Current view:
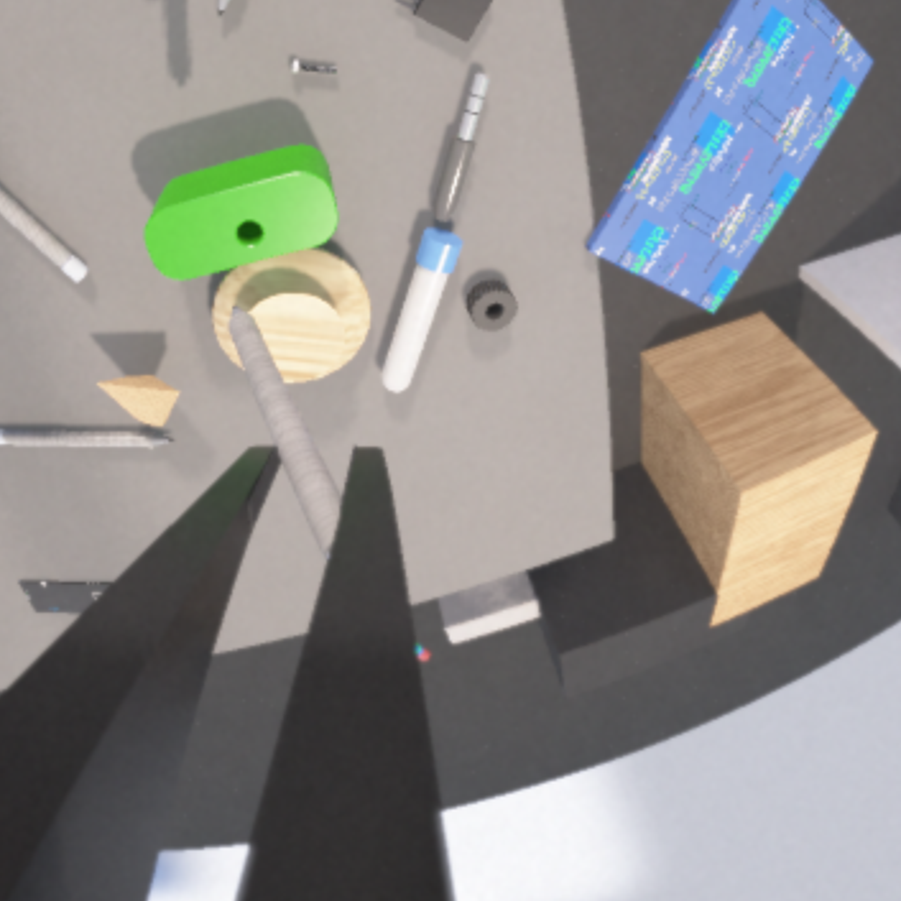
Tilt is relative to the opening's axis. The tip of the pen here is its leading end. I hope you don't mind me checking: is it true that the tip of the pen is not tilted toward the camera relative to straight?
Yes
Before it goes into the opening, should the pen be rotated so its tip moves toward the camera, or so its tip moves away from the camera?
It should be rotated so its tip moves toward the camera.
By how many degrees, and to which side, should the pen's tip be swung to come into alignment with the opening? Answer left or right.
14 degrees, right
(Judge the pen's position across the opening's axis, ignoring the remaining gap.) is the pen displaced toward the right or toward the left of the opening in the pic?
toward the left
